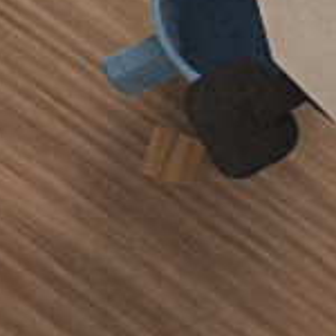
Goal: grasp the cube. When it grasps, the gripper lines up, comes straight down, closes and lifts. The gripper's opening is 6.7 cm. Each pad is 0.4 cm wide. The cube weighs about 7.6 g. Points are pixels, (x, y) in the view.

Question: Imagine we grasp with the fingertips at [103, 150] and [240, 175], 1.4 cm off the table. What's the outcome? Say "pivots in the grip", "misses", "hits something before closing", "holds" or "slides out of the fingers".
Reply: holds
